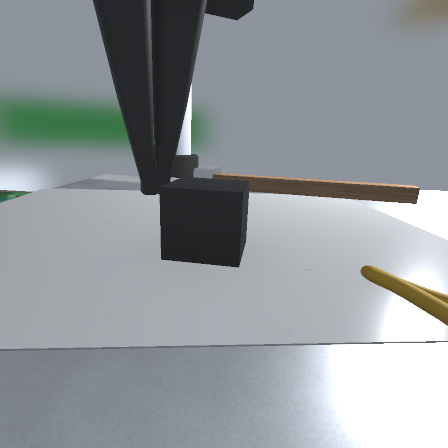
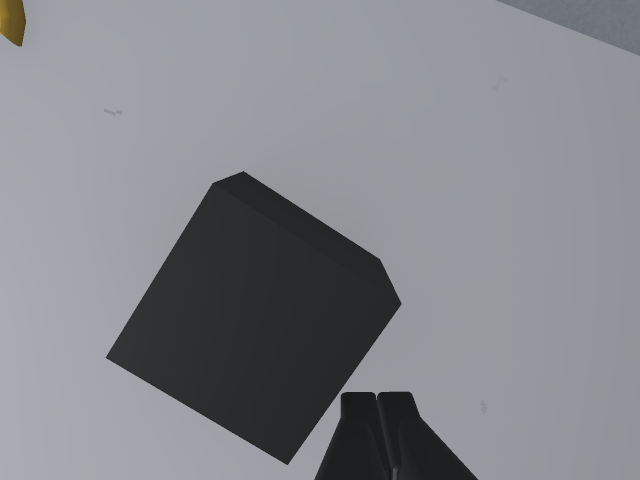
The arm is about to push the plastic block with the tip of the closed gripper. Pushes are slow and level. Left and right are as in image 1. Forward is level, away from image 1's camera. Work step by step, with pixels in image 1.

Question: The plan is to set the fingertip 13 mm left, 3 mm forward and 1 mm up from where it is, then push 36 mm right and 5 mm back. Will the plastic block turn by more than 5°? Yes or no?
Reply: Center of mass: (208, 217)
Path: (132, 188) to (195, 192)
Looking along the push, its line passes 6 mm left of the center of mass.
Pushing on the left turns it clockwise.
Answer: Yes
